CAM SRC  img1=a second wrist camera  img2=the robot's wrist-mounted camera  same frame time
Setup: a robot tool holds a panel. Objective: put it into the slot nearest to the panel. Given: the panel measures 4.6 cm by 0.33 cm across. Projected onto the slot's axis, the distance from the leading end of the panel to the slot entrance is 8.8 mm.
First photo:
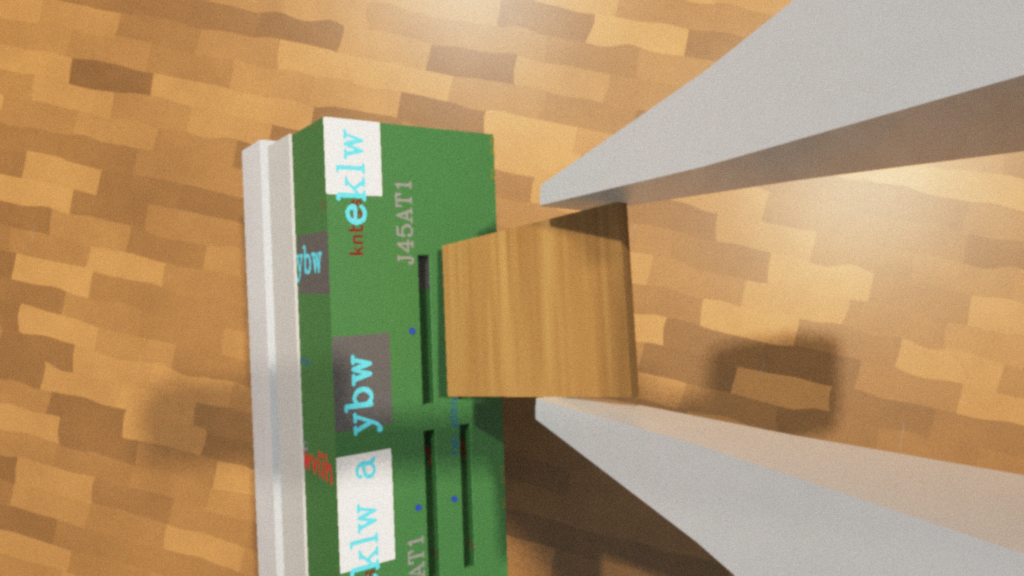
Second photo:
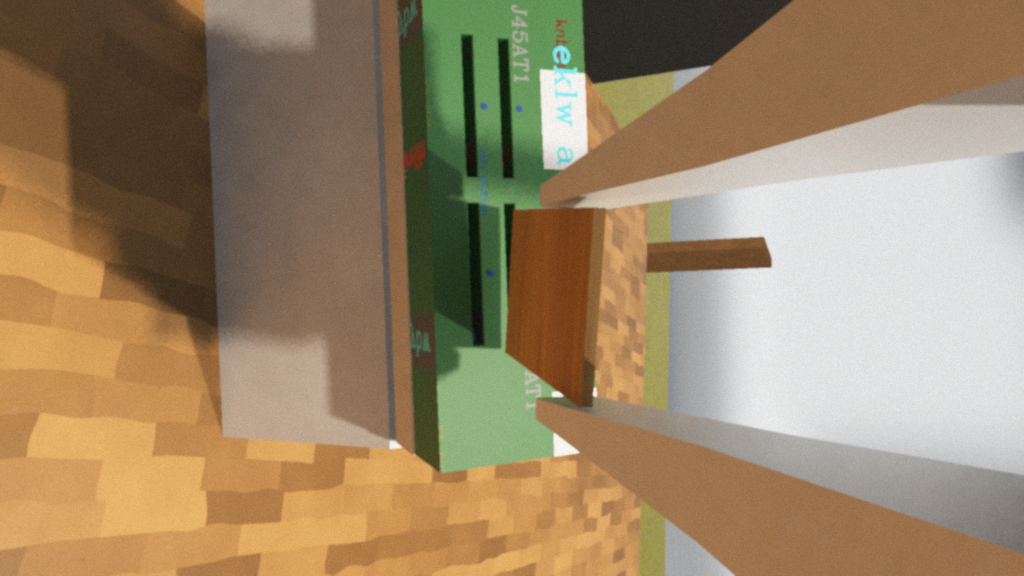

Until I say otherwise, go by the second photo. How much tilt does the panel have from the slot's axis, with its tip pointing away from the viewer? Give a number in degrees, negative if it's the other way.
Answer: 9

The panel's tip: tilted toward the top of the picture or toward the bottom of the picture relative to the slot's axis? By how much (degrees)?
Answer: Up, 6°

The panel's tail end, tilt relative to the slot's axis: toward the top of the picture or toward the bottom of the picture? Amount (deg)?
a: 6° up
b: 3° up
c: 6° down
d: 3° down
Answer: c

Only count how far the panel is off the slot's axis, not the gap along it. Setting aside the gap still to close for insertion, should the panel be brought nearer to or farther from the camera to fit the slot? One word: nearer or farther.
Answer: farther

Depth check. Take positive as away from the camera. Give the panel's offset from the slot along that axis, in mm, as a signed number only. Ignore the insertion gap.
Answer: -3.3

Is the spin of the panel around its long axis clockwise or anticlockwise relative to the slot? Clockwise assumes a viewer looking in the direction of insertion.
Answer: Clockwise

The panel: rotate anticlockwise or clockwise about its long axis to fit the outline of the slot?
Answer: Anticlockwise
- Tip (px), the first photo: (448, 320)
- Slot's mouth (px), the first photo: (426, 329)
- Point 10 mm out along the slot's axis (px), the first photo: (441, 331)
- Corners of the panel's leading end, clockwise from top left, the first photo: (441, 245), (450, 246), (456, 395), (447, 396)
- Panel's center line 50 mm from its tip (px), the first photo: (568, 305)
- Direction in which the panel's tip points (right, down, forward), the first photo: [-0.68, 0.11, 0.72]
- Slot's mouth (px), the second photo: (512, 272)
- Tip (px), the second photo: (513, 281)
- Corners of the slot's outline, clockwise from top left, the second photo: (504, 203), (514, 203), (519, 341), (509, 342)
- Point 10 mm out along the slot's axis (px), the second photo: (524, 272)
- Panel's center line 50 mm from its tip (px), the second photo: (565, 299)
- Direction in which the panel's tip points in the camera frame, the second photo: [-0.26, -0.10, 0.96]
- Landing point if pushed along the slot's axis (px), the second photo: (503, 282)
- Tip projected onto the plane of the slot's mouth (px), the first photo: (435, 319)
